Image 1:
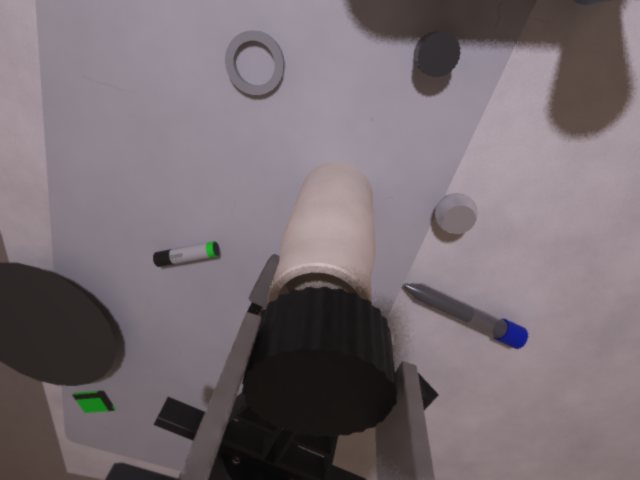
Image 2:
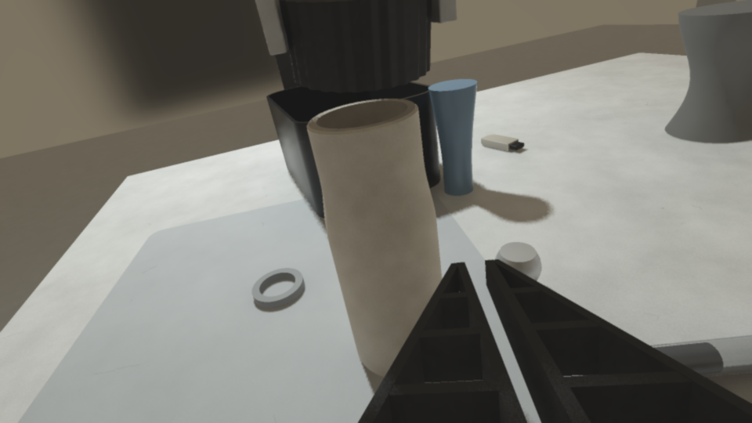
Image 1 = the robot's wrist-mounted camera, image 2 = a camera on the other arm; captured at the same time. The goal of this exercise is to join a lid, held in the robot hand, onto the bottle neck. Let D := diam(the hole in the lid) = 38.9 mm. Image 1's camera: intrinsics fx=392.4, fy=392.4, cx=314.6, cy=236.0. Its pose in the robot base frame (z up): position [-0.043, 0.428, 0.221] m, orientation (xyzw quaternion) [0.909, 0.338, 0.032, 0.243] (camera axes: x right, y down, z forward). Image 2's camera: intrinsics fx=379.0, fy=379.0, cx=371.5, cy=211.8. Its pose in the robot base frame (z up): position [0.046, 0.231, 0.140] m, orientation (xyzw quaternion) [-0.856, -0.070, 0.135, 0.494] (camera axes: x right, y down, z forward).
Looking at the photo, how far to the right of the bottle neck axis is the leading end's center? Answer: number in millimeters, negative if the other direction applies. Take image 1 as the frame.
3

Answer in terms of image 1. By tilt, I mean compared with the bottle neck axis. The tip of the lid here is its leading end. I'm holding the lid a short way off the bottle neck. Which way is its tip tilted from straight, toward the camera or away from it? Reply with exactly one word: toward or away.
toward

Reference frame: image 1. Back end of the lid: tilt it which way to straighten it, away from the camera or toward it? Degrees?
Toward the camera, 8°

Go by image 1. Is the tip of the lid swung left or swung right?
It's swung left.

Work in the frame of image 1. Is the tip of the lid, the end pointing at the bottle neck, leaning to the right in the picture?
No

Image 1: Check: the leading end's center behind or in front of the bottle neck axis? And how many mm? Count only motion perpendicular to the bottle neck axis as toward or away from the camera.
0 mm

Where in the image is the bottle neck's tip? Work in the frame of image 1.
(318, 308)

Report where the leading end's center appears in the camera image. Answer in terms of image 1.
(322, 335)

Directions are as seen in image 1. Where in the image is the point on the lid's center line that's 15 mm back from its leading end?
(320, 374)

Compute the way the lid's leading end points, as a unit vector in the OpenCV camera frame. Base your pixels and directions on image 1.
[0.07, -0.59, 0.80]

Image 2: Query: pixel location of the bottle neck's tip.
(361, 113)

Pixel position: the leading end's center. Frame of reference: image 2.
(361, 70)

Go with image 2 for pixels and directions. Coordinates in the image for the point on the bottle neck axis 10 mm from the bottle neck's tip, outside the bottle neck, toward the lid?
(356, 83)

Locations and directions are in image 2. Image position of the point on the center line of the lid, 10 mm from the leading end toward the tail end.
(358, 36)

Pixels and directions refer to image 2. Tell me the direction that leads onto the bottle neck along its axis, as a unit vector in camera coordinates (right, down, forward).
[0.16, 0.86, 0.48]

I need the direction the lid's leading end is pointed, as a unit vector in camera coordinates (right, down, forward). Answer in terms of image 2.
[0.07, 0.81, 0.58]

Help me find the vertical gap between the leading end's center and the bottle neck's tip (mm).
14 mm

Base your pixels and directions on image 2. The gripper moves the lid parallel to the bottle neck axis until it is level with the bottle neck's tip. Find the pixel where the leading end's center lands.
(368, 111)

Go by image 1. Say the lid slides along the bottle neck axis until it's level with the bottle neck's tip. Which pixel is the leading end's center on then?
(326, 309)

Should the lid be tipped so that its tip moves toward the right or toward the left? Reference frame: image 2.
Its tip should move toward the right.

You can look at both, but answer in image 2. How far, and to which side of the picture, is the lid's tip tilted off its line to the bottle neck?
5° to the left
